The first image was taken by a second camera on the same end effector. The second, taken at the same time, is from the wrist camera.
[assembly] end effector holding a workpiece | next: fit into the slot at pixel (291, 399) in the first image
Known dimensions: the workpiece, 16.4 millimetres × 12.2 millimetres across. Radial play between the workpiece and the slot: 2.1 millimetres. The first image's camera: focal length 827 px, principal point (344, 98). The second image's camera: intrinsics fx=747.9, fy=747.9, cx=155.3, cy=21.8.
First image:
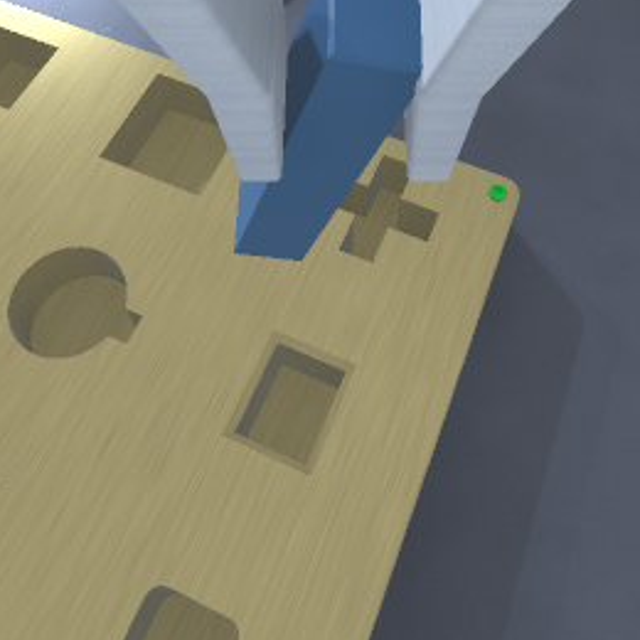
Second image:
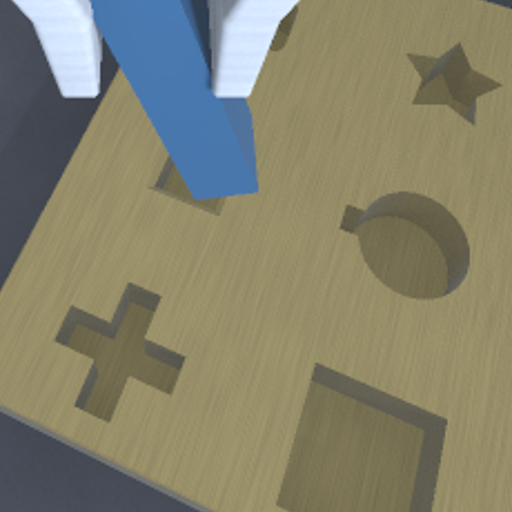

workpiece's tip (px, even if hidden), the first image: (270, 215)
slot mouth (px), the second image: (199, 160)
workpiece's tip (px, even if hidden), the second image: (225, 159)
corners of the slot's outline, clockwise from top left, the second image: (184, 117), (242, 138), (215, 207), (154, 183)
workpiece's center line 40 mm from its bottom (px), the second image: (170, 38)
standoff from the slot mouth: 43.9 mm
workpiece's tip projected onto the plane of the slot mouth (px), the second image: (211, 236)
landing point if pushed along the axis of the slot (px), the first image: (284, 307)

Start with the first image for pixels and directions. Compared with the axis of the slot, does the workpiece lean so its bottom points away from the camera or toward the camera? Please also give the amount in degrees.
away, 7°

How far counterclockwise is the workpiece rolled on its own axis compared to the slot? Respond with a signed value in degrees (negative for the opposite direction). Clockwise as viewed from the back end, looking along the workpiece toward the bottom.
23

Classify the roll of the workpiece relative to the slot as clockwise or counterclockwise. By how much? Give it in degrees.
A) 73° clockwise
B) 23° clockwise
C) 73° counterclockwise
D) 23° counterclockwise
D

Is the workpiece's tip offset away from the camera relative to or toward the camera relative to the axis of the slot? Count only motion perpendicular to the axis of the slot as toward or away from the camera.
away

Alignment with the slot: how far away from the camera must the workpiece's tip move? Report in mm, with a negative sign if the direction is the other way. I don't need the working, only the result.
-20.2

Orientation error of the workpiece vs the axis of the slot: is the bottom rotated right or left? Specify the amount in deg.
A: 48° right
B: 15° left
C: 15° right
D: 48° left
B

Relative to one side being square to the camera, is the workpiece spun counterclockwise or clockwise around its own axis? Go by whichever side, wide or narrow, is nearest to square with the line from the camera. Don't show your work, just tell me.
counterclockwise

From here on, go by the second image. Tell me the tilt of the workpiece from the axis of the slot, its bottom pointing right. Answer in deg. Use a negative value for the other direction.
17

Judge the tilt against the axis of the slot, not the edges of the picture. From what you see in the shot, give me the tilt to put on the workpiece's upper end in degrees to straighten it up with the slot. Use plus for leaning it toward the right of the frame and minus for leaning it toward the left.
17°
